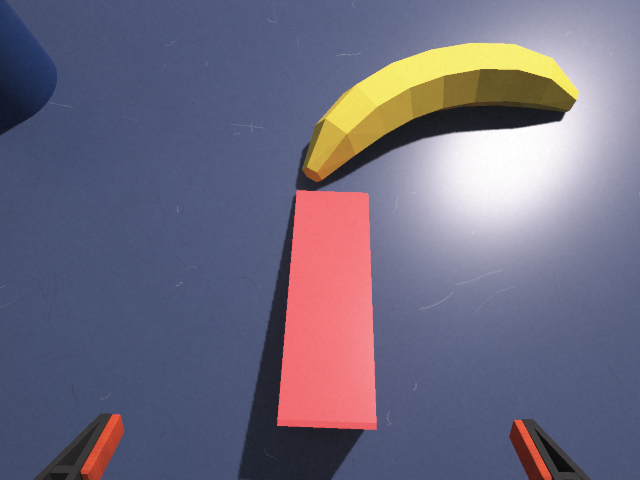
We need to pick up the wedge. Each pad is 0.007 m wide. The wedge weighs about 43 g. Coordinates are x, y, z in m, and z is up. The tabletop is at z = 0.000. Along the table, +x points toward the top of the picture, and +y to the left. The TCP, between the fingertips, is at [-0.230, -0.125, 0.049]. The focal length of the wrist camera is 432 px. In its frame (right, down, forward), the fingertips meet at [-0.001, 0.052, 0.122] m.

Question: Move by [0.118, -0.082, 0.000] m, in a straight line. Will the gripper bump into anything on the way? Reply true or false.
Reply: false

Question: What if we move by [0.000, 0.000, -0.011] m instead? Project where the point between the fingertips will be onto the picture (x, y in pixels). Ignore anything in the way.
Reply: [316, 421]
